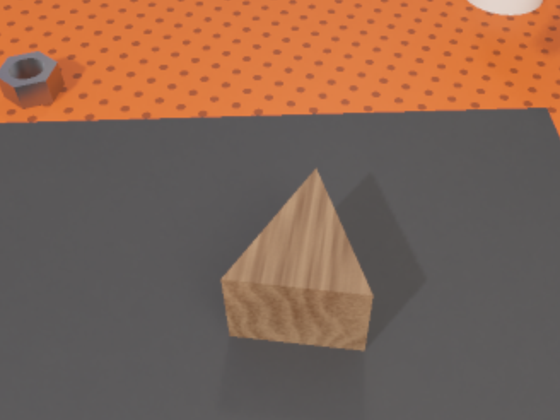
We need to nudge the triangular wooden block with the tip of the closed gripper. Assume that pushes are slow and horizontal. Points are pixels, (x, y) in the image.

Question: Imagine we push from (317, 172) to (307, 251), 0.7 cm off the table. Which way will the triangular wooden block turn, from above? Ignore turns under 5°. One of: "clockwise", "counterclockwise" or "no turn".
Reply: no turn
